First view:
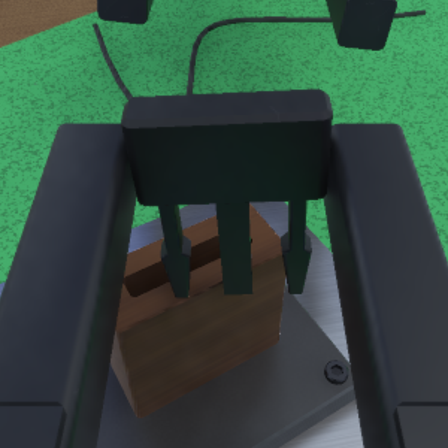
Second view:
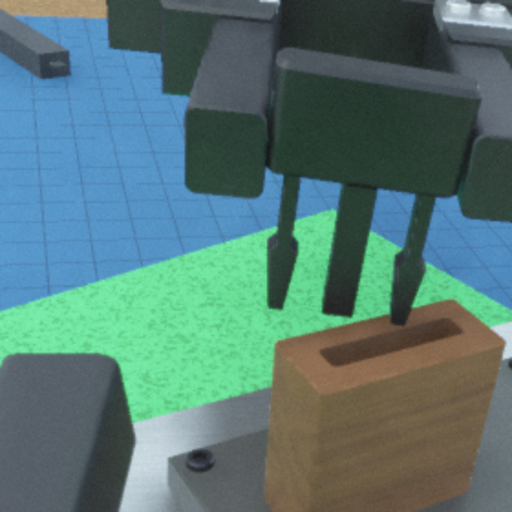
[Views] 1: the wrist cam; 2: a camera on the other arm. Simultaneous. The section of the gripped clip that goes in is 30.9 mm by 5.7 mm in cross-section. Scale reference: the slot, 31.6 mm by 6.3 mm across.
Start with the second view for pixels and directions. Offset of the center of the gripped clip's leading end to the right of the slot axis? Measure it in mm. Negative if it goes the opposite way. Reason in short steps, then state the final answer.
Leading end at (336, 309), slot at (393, 341)
Gap along the axis ≈ 1.2 mm
Pushed straight in, it lands at (336, 314)
Its miss has a component of 60.6 px left
Scale that way ≈ 5.03 px/mm
Offset = 60.6 / 5.03 = 12.0 mm
Final answer: -12.0
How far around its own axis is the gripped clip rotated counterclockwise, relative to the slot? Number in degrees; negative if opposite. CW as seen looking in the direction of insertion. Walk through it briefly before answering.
Across its leading end, its midline runs from (267, 301) to (404, 318)
Matched to the slot, that would run from (276, 322) to (393, 298)
So it's rolled about 31° clockwise
Final answer: -31
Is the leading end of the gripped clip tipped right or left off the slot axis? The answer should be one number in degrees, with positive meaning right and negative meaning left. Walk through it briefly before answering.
Leading end at (336, 309)
30 mm back along its center line: (362, 169)
If it were straight, that would be at (353, 166)
The difference has a component of 9.3 px right
At about 5.55 px/mm, that's 9.3 / 5.55 = 1.7 mm
Its top leans asin(1.7 / 30) = 3° that way, so its leading end points left
Final answer: -3
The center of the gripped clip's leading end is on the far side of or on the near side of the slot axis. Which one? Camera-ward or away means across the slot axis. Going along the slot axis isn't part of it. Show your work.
The second view: leading end at (336, 309), slot at (393, 341)
The first view: leading end at (238, 285), slot at (189, 259)
Let g be the gap along the axis, d the offset away from the second view's camera, and s the offset to the right in the second view
s ≈ -12.1 mm
In the second view it looks 4.4 mm out along the axis: 0.85 g + 0.53 d + 0.02 s = 4.4
In the first view it looks -6.5 mm out along the axis: 0.63 g - 0.76 d + 0.17 s = -6.5
Solving: g = 1.2 mm, d = 6.8 mm
Final answer: Far side
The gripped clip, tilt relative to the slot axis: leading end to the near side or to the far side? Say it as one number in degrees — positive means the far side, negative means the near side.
2
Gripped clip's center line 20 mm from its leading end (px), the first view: (234, 222)
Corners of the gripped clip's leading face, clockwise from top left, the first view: (176, 277), (300, 273), (303, 294), (174, 298)
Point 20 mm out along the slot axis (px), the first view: (185, 199)
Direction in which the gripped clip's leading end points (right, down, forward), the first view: [0.05, 0.75, 0.66]
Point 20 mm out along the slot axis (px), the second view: (409, 249)
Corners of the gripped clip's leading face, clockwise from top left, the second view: (268, 293), (403, 310), (405, 326), (267, 308)
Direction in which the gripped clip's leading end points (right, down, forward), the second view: [-0.16, 0.75, 0.64]
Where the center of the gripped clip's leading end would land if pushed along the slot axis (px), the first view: (238, 288)
